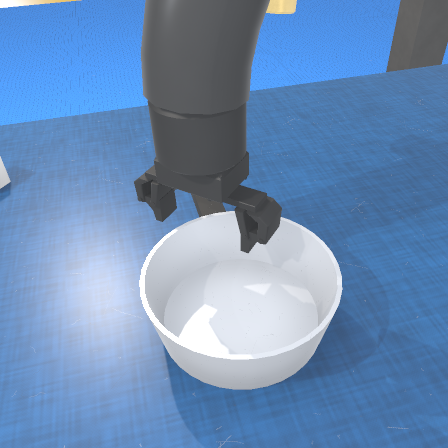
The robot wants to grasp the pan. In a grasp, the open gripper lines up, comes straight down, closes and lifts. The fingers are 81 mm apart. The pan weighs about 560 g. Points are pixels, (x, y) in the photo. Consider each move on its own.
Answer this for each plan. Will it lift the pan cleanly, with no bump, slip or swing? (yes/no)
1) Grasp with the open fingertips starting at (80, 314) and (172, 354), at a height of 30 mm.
no
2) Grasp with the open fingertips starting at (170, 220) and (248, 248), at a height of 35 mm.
no
